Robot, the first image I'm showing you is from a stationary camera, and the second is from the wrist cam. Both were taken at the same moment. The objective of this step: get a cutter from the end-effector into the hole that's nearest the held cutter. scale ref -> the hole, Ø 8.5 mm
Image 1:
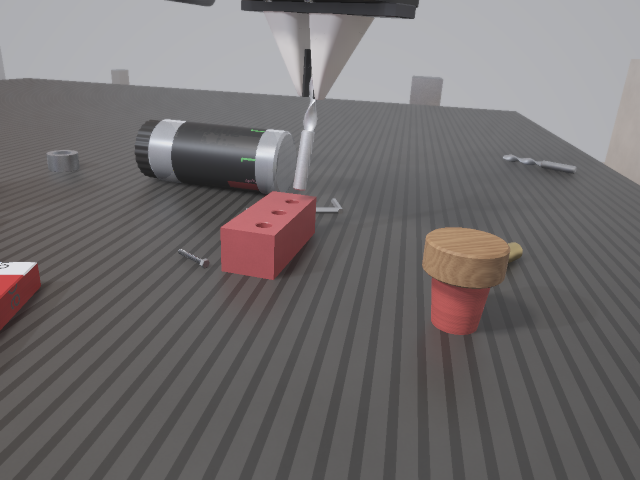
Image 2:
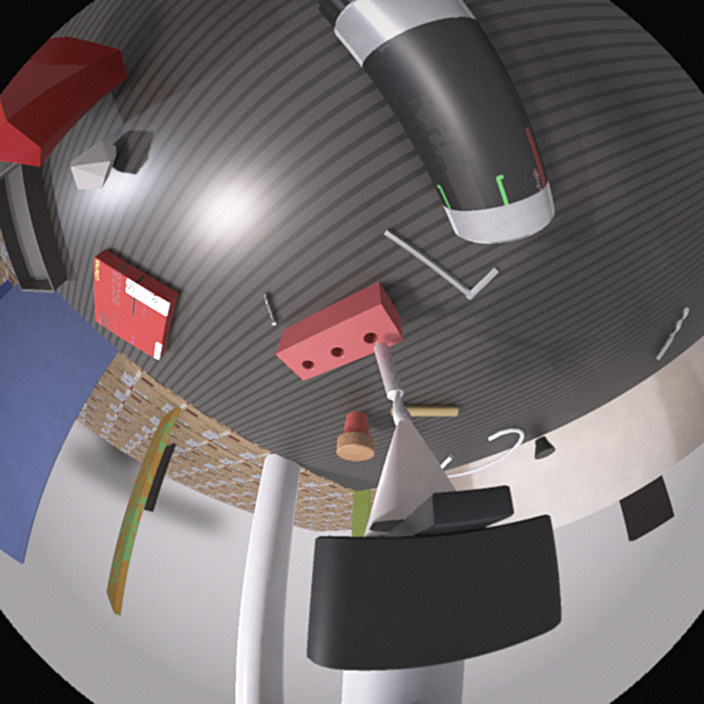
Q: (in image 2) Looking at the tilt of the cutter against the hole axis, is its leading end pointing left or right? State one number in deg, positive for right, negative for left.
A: -10
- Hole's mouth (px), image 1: [292, 201]
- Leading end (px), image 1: [299, 189]
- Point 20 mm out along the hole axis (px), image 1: [293, 169]
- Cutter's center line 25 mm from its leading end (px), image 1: [305, 148]
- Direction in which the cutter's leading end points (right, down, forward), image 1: [-0.17, 0.96, 0.23]
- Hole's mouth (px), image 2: [371, 338]
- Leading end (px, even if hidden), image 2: [380, 346]
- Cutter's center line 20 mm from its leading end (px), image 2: [388, 372]
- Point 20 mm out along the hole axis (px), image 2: [371, 363]
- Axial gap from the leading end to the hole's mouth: 7 mm
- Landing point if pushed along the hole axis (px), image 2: [380, 338]
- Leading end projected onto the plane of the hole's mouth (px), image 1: [298, 200]
